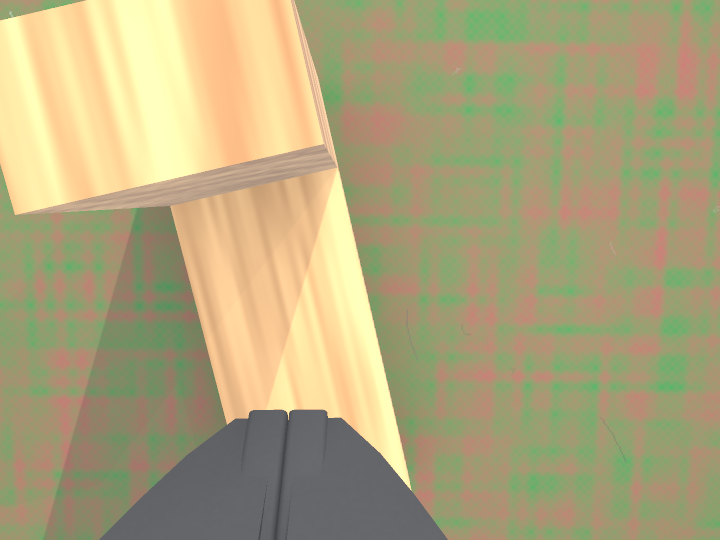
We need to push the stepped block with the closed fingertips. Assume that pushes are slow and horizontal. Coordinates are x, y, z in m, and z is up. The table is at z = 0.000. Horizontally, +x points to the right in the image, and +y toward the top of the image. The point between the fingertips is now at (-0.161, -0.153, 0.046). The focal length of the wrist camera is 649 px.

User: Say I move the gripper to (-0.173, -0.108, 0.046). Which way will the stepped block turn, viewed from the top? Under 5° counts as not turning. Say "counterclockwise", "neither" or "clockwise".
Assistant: neither

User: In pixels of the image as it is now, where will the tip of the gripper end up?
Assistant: (207, 145)

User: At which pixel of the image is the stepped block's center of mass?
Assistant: (253, 226)
